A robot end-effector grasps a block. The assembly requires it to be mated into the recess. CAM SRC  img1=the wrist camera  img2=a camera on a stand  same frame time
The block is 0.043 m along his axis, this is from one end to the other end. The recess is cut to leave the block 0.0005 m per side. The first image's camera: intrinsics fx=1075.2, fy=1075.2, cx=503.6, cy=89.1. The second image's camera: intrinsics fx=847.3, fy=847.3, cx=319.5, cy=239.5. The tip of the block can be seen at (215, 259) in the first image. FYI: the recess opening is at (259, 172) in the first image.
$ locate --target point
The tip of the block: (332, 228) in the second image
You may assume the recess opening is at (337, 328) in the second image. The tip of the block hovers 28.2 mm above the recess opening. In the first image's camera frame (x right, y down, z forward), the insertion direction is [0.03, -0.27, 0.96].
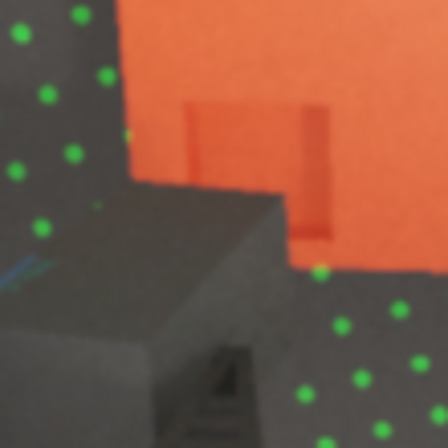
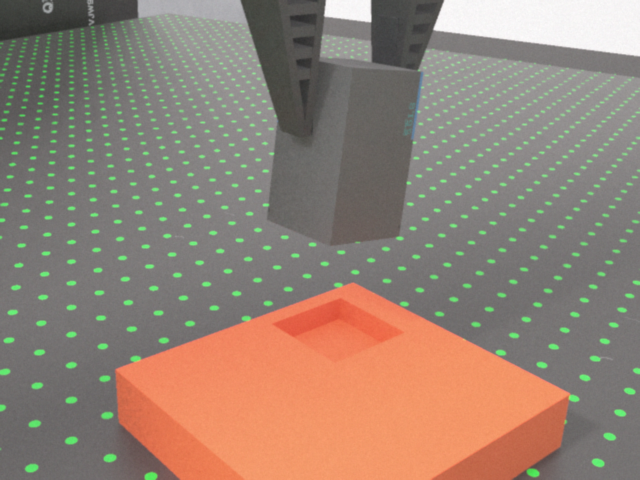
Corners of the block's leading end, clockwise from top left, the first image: (133, 178), (287, 192), (295, 337), (148, 321)
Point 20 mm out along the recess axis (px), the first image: (228, 215)
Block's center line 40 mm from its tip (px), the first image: (71, 410)
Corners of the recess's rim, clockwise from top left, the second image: (271, 323), (340, 297), (405, 332), (334, 363)
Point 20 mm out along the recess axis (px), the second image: (341, 261)
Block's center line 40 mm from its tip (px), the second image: (352, 75)
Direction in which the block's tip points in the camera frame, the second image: [-0.12, 0.96, 0.26]
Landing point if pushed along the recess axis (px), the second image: (328, 322)
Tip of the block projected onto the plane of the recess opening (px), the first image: (260, 192)
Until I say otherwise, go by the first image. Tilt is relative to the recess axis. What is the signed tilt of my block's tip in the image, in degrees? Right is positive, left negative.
8.6°
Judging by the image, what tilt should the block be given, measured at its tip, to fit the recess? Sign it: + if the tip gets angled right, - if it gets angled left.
-8.6°
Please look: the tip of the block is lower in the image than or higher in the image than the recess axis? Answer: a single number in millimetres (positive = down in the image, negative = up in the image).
3.9
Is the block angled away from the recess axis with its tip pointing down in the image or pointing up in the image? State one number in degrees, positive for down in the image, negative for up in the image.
-2.6
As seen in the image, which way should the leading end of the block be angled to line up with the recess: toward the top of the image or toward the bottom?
bottom
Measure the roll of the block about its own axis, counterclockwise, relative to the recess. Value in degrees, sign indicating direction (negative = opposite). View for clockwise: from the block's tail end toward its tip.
0.0
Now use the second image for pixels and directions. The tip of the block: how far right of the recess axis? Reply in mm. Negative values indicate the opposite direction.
-2.8
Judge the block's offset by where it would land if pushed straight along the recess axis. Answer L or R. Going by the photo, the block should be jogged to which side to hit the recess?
R
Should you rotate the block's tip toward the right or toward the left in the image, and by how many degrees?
Toward the right, 4.3°
